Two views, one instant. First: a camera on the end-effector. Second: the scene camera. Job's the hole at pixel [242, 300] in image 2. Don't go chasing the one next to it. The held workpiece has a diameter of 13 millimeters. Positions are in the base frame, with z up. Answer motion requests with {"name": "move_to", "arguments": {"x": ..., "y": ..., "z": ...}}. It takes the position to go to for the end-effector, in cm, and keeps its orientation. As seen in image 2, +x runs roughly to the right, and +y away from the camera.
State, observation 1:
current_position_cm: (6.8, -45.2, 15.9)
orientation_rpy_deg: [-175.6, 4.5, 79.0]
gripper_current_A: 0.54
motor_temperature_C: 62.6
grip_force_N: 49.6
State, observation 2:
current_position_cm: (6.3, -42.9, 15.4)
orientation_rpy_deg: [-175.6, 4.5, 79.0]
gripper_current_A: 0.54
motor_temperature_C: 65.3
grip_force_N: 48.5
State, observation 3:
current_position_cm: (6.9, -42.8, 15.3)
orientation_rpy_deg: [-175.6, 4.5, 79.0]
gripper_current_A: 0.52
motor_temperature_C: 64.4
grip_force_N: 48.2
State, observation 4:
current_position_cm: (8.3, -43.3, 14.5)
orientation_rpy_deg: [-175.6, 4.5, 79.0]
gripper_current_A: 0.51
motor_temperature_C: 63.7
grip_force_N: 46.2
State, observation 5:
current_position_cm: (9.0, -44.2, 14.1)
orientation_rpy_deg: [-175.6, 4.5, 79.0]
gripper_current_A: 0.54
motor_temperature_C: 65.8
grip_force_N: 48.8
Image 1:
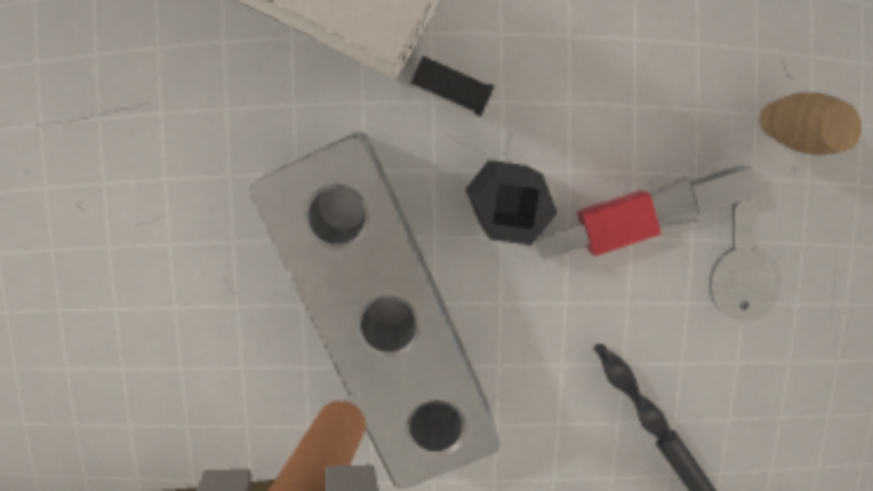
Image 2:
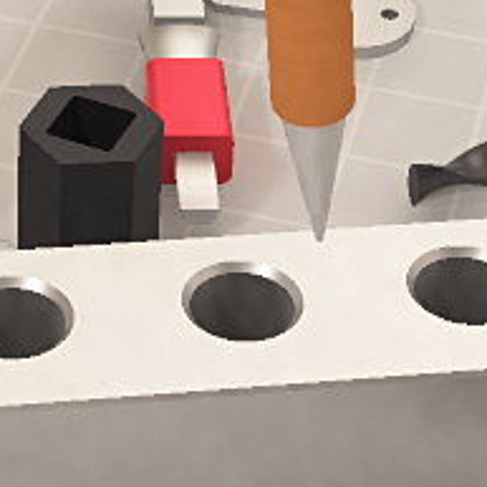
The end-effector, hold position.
{"name": "move_to", "arguments": {"x": 9.0, "y": -44.2, "z": 14.1}}

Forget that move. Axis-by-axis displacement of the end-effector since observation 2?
(2.7, -1.3, -1.3)
